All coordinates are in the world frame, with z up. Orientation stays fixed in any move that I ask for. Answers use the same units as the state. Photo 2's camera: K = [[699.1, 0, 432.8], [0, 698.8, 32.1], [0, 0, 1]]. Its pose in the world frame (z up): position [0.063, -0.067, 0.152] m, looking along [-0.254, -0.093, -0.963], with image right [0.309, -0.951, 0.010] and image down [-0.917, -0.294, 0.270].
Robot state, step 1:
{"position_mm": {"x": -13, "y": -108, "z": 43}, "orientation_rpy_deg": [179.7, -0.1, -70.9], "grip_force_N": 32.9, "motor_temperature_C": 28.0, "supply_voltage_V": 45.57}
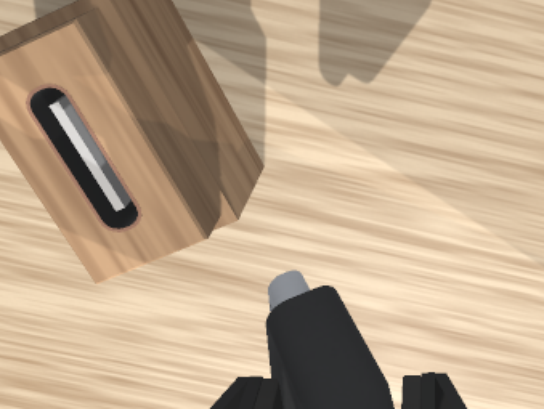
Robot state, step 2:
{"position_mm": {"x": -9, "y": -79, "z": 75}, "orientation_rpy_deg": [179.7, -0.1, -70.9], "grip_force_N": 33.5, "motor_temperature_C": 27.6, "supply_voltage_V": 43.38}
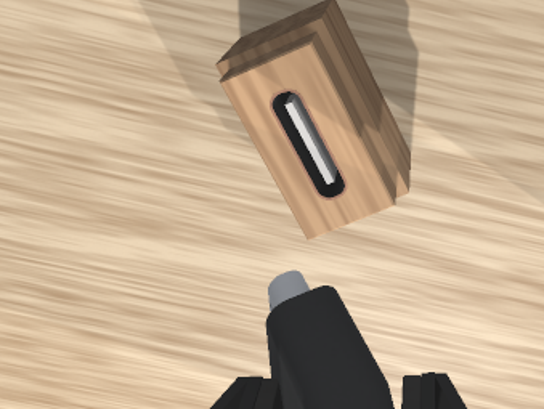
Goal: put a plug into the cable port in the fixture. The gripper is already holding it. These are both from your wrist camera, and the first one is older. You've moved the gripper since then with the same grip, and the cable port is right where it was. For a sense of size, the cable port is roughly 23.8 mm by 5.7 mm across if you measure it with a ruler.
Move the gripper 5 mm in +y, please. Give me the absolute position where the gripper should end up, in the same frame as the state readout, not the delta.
{"x": -9, "y": -74, "z": 75}
